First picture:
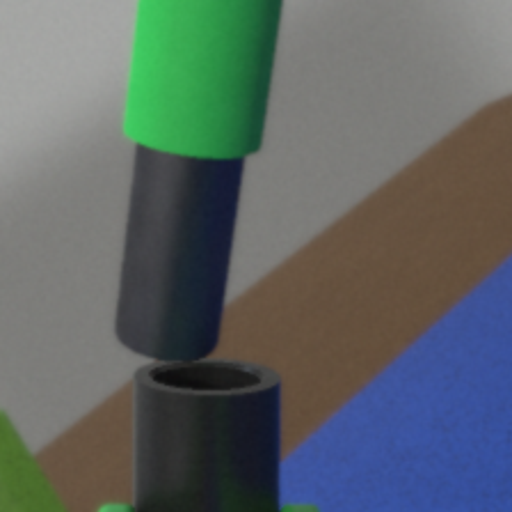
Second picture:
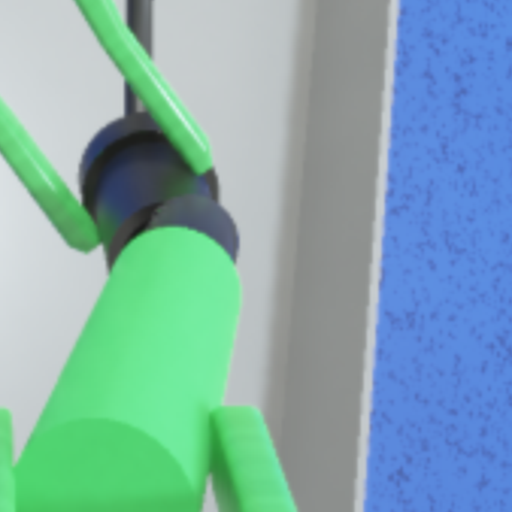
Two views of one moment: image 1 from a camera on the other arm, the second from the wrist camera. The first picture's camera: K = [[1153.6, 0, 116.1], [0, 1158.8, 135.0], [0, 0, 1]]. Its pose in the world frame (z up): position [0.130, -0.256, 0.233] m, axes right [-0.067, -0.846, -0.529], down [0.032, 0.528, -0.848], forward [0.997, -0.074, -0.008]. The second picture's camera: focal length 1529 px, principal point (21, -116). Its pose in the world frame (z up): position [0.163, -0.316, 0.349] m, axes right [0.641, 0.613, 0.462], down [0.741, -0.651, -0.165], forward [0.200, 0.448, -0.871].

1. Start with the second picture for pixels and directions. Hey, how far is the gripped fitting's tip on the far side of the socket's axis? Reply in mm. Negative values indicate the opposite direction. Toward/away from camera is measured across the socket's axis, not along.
-3.3
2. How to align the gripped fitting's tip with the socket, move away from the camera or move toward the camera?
Away
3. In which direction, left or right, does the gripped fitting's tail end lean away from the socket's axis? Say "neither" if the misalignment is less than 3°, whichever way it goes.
Left
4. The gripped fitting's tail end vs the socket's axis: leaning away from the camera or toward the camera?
Toward
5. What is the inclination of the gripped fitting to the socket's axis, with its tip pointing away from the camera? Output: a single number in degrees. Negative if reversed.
10.1
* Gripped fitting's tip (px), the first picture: (165, 338)
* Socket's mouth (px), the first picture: (206, 375)
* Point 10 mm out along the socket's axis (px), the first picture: (207, 266)
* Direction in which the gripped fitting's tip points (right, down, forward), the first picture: [-0.11, 0.96, 0.26]
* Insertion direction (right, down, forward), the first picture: [0.00, 1.00, 0.05]
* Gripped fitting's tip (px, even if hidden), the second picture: (192, 238)
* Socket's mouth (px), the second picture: (170, 262)
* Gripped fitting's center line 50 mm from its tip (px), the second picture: (131, 422)
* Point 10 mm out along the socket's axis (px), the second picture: (182, 301)
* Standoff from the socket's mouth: 3.8 mm
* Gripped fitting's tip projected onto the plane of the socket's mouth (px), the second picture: (188, 225)
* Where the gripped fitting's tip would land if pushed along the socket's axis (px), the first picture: (165, 381)
